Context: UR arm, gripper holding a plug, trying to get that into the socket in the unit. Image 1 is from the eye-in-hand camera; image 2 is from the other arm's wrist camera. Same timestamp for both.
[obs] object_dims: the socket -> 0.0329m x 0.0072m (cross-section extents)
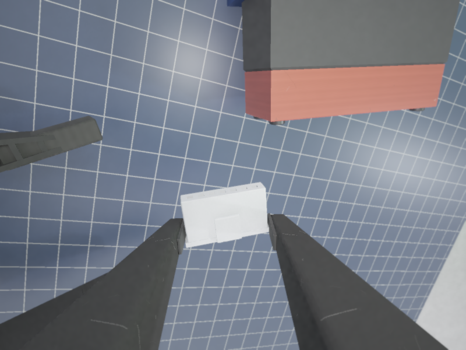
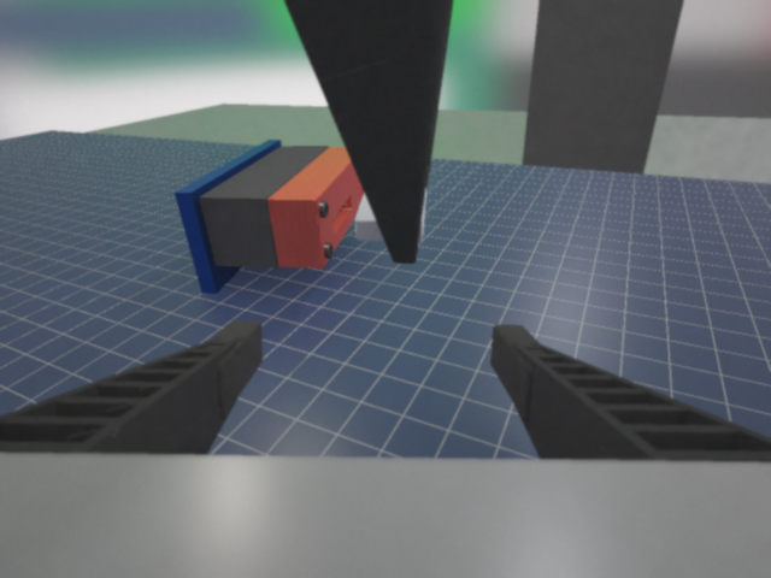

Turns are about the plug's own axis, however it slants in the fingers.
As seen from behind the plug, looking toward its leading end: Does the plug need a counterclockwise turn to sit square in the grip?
Yes
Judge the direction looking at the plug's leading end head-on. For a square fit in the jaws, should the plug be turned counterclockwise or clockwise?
Clockwise
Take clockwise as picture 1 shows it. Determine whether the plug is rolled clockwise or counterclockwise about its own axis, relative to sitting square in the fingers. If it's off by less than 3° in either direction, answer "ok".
Counterclockwise
